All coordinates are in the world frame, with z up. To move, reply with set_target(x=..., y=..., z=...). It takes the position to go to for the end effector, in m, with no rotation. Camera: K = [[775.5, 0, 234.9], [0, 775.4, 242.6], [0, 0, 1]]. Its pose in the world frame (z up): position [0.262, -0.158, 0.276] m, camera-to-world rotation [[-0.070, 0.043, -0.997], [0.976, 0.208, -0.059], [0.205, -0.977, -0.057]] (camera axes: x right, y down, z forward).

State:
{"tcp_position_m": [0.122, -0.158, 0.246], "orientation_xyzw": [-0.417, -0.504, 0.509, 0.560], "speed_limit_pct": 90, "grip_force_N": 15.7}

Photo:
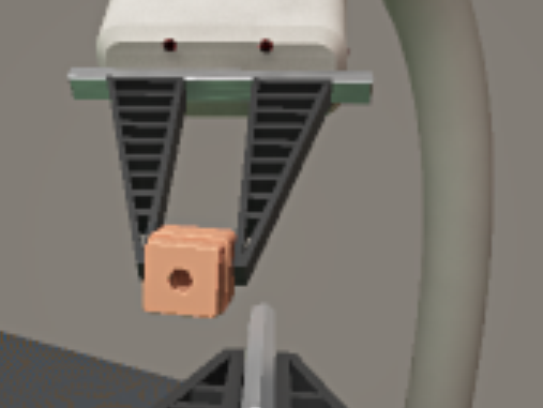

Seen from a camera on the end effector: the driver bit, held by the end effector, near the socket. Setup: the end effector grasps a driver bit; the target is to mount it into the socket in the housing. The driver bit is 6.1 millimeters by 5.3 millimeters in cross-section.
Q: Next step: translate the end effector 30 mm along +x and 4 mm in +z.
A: set_target(x=0.152, y=-0.158, z=0.250)
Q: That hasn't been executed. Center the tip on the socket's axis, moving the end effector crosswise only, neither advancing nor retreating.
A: set_target(x=0.120, y=-0.183, z=0.242)
